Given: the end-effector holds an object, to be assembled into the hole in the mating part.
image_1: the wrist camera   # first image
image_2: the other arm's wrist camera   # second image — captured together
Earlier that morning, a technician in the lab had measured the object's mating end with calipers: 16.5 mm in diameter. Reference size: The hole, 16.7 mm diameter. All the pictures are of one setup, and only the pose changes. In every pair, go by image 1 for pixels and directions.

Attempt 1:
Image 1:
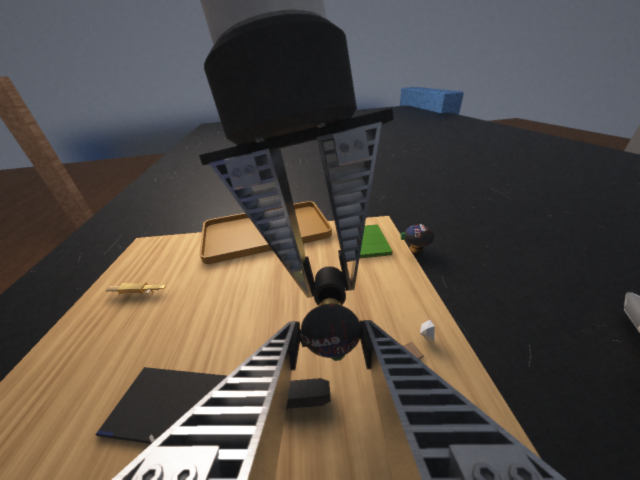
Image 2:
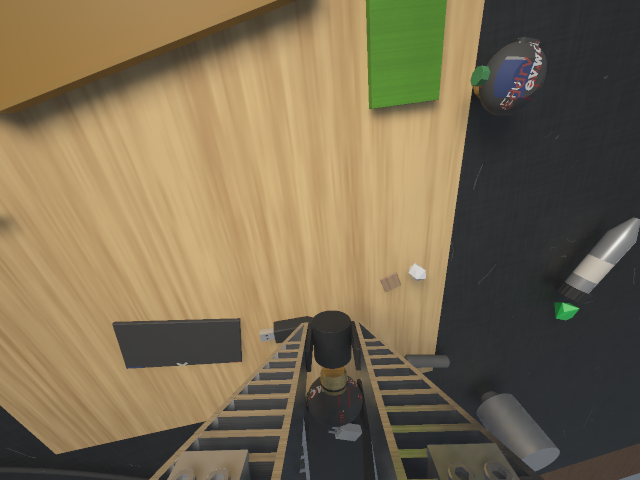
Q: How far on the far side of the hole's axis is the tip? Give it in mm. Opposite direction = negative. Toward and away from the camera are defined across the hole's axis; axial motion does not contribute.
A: 0.0
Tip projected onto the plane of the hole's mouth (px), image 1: [330, 297]
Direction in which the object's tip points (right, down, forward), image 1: [0.01, -0.43, 0.90]
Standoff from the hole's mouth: 10.2 mm

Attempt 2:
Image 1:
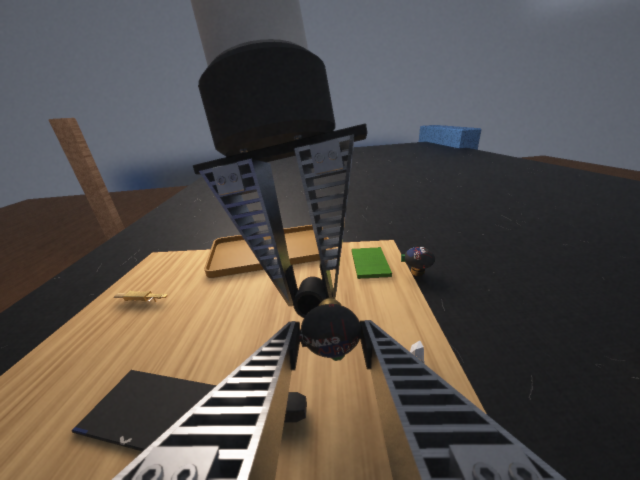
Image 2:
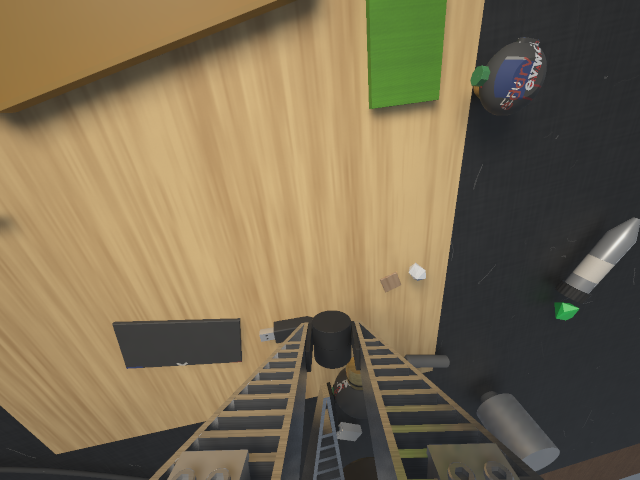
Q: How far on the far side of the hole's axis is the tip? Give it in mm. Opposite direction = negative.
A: -6.8
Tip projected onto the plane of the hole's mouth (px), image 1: [330, 301]
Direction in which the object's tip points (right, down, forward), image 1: [0.01, -0.43, 0.90]
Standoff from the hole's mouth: 6.5 mm

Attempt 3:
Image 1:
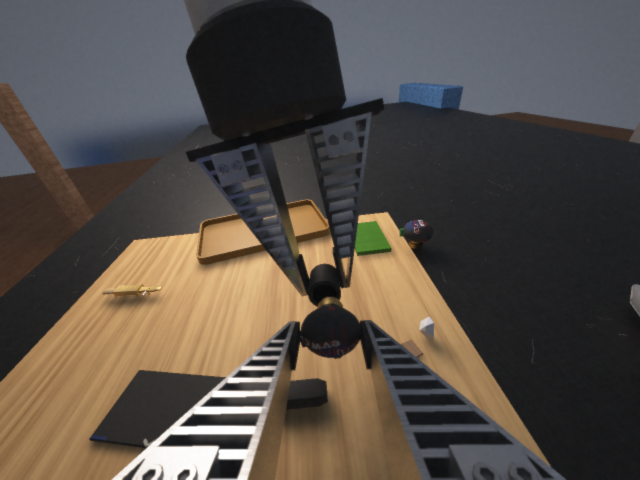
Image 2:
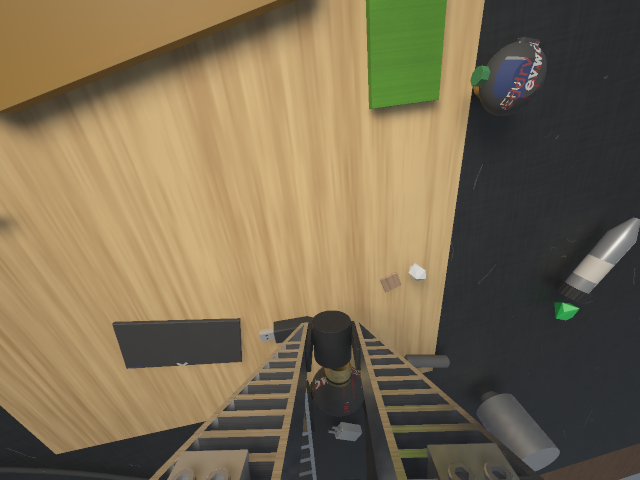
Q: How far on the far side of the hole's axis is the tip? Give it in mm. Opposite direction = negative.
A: +1.8
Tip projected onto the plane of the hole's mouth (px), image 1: [330, 297]
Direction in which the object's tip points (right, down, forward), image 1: [0.01, -0.53, 0.85]
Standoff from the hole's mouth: 7.5 mm
